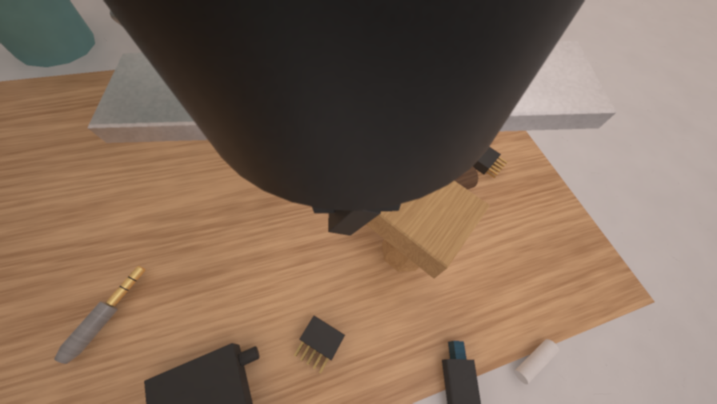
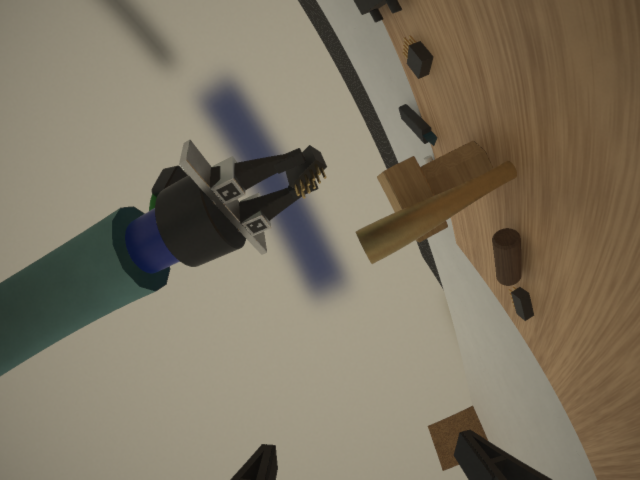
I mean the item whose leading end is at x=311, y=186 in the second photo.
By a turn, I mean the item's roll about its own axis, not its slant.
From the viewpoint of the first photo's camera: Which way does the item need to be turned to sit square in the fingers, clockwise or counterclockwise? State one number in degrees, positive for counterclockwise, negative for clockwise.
+28

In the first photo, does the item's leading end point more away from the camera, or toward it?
Away
